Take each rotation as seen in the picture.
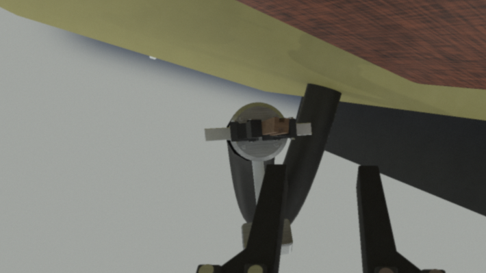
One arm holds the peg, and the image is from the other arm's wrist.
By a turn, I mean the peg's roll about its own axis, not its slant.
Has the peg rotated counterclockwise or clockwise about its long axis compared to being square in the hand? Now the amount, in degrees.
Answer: Clockwise, 7.0°
